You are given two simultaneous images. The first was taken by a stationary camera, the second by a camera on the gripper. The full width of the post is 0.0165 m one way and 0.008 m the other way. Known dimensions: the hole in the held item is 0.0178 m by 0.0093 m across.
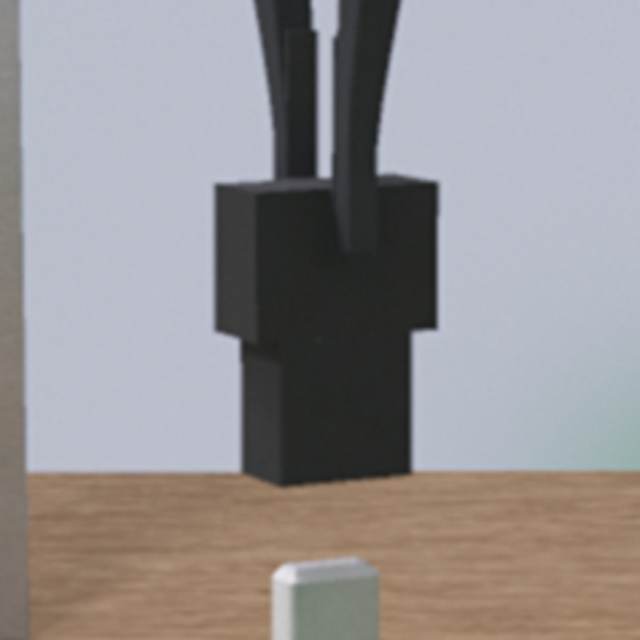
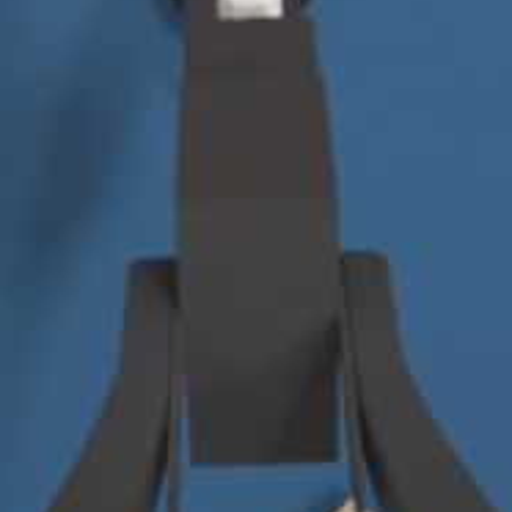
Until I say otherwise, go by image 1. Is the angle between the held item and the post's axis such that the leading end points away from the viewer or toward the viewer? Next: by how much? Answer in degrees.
0 degrees
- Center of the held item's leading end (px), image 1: (326, 474)
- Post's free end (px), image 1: (326, 562)
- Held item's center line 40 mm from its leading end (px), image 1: (326, 225)
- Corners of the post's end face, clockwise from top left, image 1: (283, 564), (355, 556), (368, 561), (296, 569)
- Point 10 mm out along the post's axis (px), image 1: (326, 501)
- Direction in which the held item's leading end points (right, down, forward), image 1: [0.01, 0.98, 0.19]
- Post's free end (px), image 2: (251, 49)
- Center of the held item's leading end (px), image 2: (252, 103)
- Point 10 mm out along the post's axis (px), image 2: (252, 86)
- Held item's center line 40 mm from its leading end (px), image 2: (259, 297)
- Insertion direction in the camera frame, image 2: [-0.02, -0.51, 0.86]
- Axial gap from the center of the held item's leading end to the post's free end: 0.0145 m
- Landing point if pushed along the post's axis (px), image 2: (251, 49)
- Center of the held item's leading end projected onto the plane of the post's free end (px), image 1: (326, 562)
